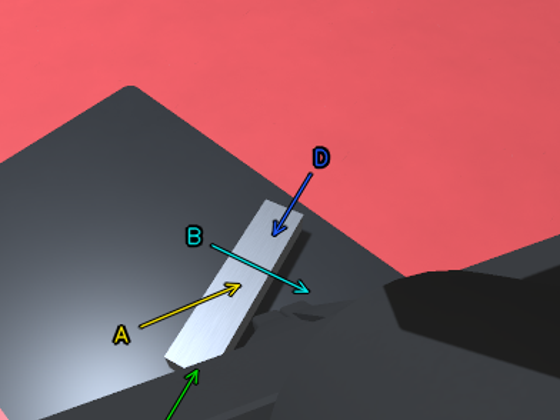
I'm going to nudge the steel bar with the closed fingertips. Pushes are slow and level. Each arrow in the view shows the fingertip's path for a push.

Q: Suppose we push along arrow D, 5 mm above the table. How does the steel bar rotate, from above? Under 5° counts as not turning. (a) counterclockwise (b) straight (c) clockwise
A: b
